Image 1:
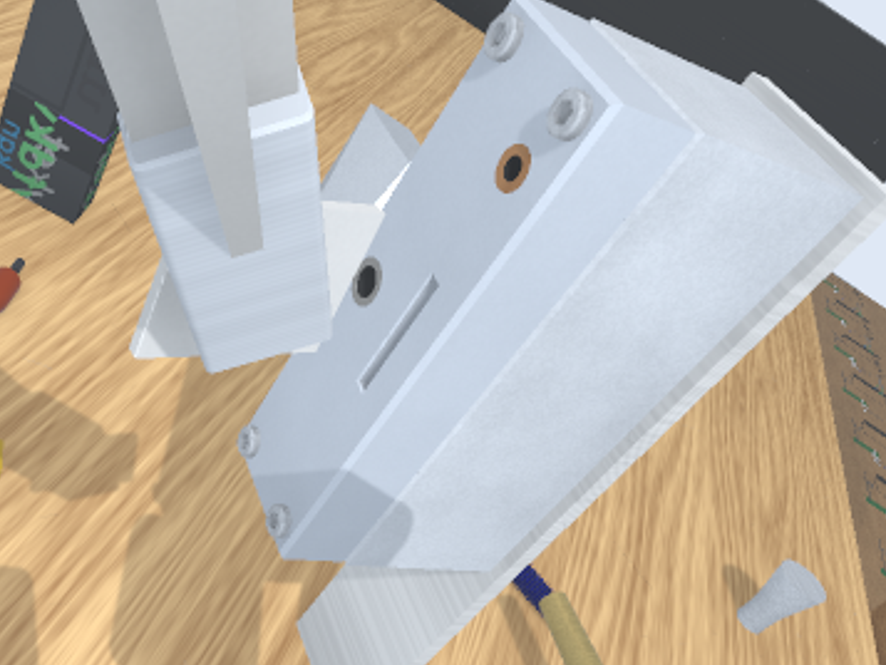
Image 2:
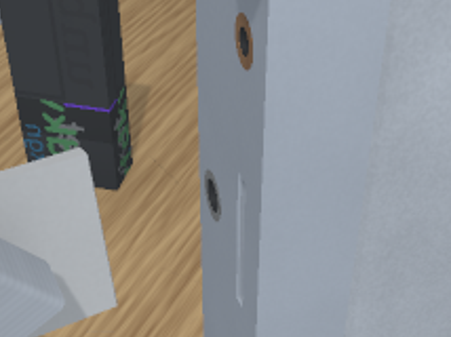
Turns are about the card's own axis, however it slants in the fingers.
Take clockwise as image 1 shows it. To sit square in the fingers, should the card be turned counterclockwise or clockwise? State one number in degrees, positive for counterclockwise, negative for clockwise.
-20
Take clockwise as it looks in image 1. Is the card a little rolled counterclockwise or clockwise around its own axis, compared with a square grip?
Counterclockwise
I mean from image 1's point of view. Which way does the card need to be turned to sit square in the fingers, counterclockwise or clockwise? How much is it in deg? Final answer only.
Clockwise, 20°
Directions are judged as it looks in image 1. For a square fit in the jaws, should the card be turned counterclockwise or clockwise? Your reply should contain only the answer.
Clockwise
